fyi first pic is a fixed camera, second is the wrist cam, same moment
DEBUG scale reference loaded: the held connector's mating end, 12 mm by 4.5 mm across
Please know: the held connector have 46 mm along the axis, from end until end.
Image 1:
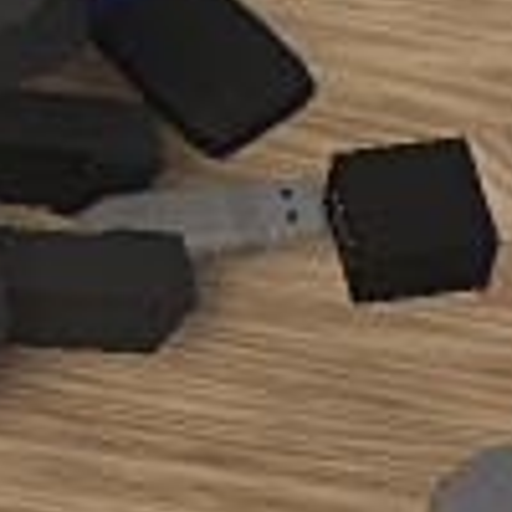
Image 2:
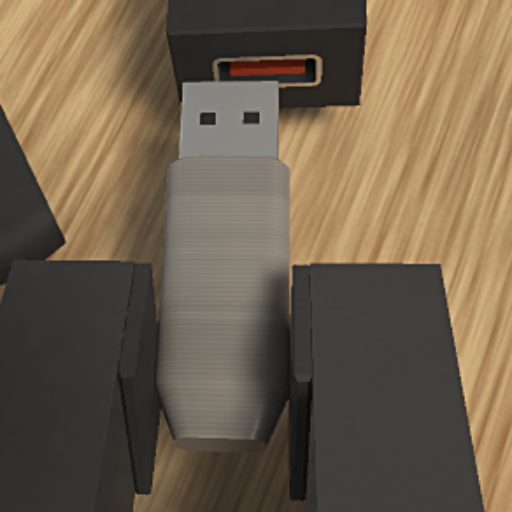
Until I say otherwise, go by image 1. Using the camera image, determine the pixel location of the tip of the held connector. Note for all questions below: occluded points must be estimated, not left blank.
(317, 208)

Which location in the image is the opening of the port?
(341, 229)

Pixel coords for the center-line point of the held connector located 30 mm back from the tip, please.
(164, 227)

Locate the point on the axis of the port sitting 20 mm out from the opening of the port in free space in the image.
(240, 242)

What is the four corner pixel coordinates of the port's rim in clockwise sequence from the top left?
(335, 194), (351, 249), (348, 263), (332, 209)

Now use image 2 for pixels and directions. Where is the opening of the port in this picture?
(267, 72)

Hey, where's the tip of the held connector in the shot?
(231, 91)

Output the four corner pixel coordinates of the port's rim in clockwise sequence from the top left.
(217, 61), (316, 57), (316, 82), (220, 85)

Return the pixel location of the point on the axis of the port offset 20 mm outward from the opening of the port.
(265, 207)

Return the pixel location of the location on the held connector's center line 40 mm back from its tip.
(221, 392)

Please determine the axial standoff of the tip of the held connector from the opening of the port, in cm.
0.40 cm

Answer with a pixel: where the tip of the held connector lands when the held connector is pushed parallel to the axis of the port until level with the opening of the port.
(232, 65)

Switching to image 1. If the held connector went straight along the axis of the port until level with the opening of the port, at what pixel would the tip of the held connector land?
(337, 205)

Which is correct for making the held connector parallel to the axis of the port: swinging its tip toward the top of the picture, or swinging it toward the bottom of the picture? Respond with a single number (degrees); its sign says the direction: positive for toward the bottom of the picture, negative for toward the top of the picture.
0

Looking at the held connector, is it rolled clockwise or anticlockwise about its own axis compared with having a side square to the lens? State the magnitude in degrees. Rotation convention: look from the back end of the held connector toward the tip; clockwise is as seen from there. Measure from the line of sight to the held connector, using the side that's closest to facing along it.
Can't tell exactly from this view: probably between 1° clockwise and 38° anticlockwise. I'd look again from closer, or from another side.

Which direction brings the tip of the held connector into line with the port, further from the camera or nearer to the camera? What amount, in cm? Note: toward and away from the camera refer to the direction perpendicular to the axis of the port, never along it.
nearer, 0.10 cm

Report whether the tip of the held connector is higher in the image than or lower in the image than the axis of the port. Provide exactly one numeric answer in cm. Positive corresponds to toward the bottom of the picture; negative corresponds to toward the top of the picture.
-0.46
